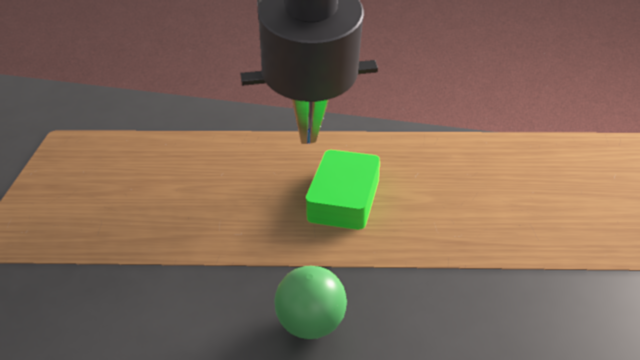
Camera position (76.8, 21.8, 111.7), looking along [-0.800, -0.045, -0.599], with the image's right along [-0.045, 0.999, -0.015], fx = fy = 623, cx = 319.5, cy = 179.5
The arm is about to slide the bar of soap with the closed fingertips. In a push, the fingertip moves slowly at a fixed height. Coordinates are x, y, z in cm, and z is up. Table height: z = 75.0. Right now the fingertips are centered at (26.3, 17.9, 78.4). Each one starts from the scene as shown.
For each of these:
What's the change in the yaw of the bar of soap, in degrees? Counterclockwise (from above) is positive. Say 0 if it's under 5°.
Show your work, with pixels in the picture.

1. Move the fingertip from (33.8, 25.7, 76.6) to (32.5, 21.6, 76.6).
Center of mass: (344, 187)
Path: (391, 207) to (344, 197)
Looking along the push, its line passes 1.7 cm left of the center of mass.
Pushing on the left turns it clockwise.
Answer: -26

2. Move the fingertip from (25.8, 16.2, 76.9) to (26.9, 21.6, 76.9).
Center of mass: (344, 187)
Path: (291, 151) to (346, 158)
Looking along the push, its line passes 3.7 cm left of the center of mass.
Pushing on the left turns it clockwise.
Answer: -24

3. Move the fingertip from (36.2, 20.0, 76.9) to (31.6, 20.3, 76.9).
Center of mass: (344, 187)
Path: (325, 220) to (330, 187)
Looking along the push, its line passes 1.2 cm left of the center of mass.
Pushing on the left turns it clockwise.
Answer: -6

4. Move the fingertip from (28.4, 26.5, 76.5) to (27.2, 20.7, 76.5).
Center of mass: (344, 187)
Path: (397, 172) to (336, 164)
Looking along the push, its line passes 3.2 cm right of the center of mass.
Pushing on the right turns it counterclockwise.
Answer: 44

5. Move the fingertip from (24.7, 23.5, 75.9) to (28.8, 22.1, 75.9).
Center of mass: (344, 187)
Path: (364, 155) to (350, 179)
The line of the push goes through the center of mass.
That leaves almost no lever to turn it.
Answer: 0

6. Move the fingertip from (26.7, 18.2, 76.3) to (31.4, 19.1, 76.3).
Center of mass: (344, 187)
Path: (311, 162) to (318, 191)
Looking along the push, its line passes 2.5 cm right of the center of mass.
Pushing on the right turns it counterclockwise.
Answer: 10

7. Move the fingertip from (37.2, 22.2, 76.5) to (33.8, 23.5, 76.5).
Center of mass: (344, 187)
Path: (351, 233) to (365, 208)
Looking along the push, its line passes 3.0 cm right of the center of mass.
Pushing on the right turns it counterclockwise.
Answer: 11

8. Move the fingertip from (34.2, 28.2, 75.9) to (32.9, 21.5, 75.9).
Center of mass: (344, 187)
Path: (419, 216) to (344, 205)
Looking along the push, its line passes 2.2 cm left of the center of mass.
Pushing on the left turns it clockwise.
Answer: -27
